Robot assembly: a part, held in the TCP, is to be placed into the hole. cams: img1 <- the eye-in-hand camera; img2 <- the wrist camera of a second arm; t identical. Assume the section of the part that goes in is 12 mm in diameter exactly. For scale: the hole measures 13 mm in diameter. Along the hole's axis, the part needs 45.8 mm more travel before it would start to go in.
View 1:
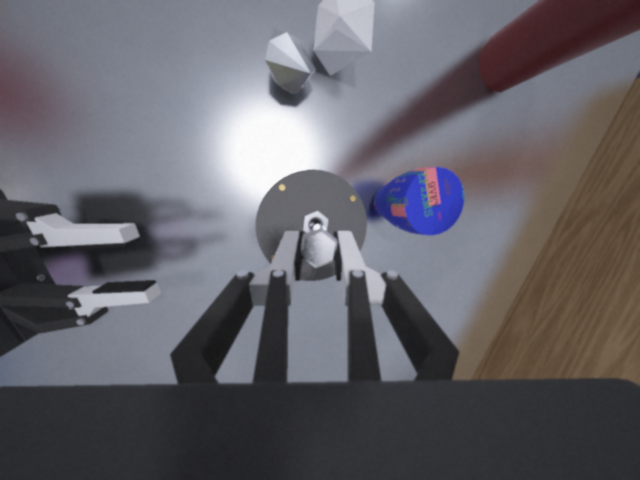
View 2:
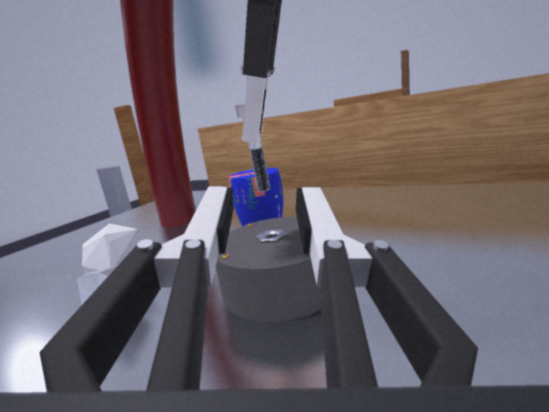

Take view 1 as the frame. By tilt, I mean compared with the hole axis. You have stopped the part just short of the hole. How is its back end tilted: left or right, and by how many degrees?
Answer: Left, 9.7°

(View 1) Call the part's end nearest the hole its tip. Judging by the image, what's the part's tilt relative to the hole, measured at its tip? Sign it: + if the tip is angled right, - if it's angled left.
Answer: 9.7°

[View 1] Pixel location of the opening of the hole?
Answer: (315, 224)

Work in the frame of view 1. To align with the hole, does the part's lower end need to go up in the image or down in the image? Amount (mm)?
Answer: 0.4 mm up

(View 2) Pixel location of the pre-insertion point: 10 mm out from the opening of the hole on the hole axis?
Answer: (269, 224)

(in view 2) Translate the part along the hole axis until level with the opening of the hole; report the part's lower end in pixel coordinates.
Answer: (271, 236)

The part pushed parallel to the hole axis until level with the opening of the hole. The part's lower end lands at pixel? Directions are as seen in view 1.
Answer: (311, 225)

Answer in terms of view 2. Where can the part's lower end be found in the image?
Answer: (263, 189)

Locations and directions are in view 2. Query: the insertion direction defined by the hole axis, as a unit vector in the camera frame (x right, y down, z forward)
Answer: [0.14, 0.95, 0.27]

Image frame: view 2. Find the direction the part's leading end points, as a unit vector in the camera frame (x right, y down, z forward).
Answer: [0.16, 0.89, 0.43]

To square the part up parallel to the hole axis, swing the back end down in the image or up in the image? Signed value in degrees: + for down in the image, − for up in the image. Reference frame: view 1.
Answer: 0.4

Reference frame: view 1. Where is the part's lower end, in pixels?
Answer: (318, 231)

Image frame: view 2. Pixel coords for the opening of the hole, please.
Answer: (271, 234)

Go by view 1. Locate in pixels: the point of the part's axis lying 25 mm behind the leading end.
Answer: (318, 235)
